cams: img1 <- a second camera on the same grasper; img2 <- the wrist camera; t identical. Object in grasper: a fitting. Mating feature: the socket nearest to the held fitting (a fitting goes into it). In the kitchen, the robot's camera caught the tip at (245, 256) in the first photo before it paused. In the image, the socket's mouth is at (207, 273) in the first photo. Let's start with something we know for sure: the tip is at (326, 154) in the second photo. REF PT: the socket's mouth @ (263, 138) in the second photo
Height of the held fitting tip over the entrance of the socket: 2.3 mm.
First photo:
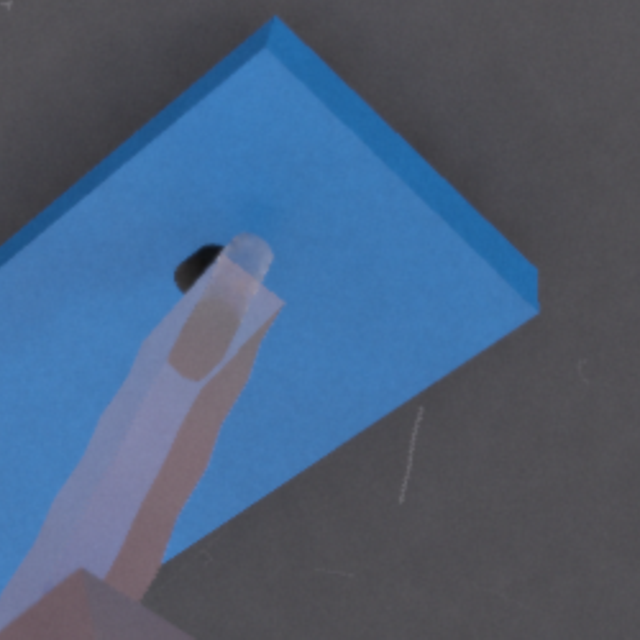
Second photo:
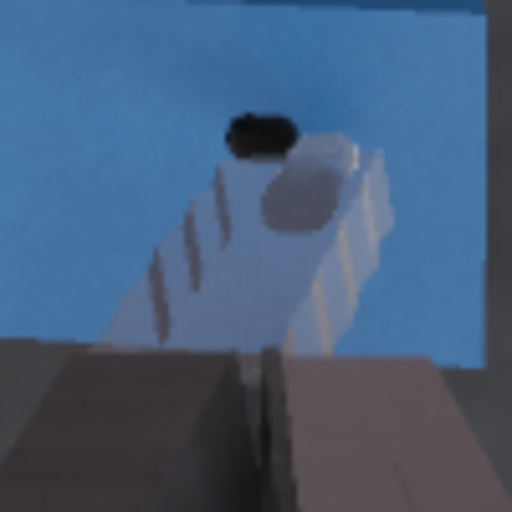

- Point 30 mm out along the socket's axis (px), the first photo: (107, 602)
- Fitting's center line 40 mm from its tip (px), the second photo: (153, 458)
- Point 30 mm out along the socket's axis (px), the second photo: (242, 374)
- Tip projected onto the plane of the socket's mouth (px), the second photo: (326, 140)
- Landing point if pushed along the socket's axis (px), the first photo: (251, 237)
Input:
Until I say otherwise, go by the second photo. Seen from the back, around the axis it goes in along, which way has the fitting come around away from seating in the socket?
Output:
Counterclockwise
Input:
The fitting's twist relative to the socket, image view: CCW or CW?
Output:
CCW
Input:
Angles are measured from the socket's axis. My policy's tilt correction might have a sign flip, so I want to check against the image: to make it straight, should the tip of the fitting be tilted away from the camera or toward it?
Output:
The tip should be tilted toward the camera.
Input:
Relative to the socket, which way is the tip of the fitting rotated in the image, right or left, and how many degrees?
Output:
Right, 13 degrees
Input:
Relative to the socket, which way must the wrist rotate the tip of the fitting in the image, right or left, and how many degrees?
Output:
Left, 13 degrees
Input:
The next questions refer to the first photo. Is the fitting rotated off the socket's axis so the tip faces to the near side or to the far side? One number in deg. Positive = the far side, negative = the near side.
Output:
-9
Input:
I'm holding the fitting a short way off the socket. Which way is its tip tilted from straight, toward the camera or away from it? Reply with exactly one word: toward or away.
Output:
toward
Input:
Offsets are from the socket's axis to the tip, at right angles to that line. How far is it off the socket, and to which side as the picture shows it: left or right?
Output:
2.2 mm to the right
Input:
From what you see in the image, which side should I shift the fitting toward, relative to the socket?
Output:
The left
